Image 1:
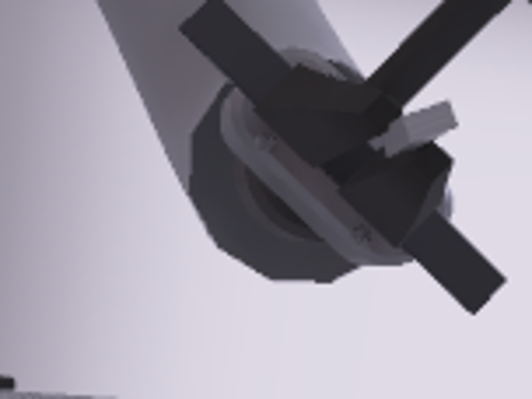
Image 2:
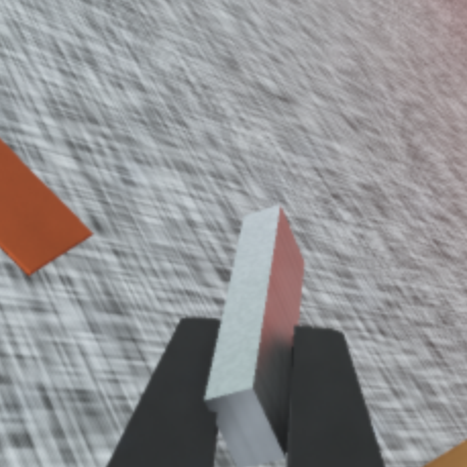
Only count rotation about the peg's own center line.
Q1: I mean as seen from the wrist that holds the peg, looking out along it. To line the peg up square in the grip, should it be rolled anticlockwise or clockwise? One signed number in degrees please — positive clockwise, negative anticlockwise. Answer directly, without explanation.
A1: 25
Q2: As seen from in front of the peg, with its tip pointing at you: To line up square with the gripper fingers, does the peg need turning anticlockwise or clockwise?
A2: anticlockwise
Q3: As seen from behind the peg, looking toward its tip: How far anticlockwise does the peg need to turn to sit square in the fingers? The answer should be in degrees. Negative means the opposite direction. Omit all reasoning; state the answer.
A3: -25
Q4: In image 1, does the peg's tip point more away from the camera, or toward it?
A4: toward
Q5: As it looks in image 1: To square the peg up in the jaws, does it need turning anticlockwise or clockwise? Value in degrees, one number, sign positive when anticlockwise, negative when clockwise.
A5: 25
